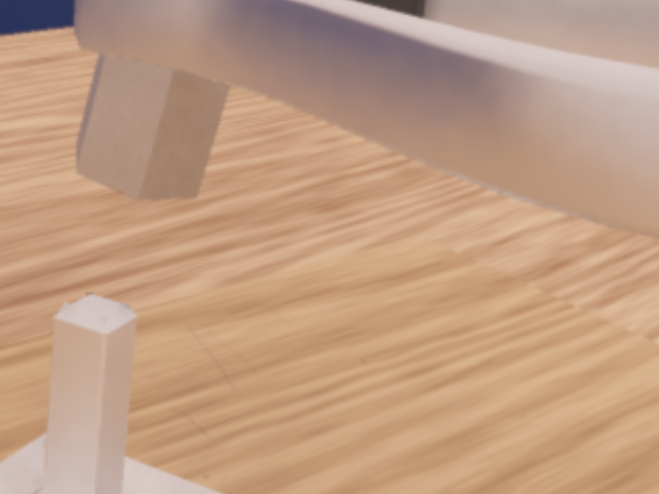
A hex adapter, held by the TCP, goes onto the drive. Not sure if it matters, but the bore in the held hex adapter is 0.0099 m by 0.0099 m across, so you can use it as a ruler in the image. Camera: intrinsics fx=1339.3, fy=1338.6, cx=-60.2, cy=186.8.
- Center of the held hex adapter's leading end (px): (134, 172)
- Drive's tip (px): (96, 304)
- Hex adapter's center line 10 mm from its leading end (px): (152, 107)
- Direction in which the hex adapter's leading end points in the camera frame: [-0.19, 0.89, 0.42]
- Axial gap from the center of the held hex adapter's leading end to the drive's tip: 22.7 mm
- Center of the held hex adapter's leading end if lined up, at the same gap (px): (107, 160)
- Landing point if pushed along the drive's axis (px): (122, 319)
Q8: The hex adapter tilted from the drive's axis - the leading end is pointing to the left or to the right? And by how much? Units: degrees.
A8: Left, 10°
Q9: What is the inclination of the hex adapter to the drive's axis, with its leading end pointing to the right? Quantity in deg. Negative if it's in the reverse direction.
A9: -10
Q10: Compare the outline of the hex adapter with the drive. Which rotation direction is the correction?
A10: Counterclockwise
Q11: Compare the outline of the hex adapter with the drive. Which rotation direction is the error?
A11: Clockwise
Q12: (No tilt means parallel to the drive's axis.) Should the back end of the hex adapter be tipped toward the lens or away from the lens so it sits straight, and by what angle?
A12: Away from the lens, 6°
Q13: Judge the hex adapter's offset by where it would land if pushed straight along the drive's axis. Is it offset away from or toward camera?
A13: Toward
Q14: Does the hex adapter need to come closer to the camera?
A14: No.
